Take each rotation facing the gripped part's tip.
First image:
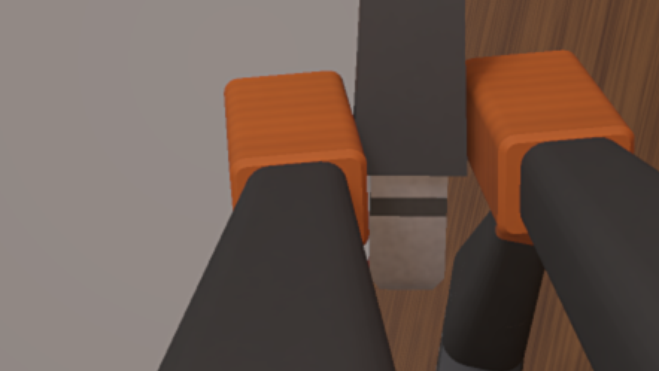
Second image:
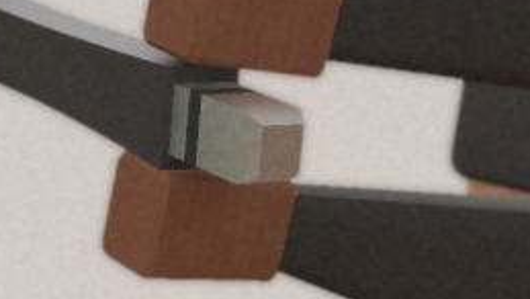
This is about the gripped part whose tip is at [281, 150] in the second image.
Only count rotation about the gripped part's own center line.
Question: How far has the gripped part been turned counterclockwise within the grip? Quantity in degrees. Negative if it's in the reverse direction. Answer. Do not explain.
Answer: 7
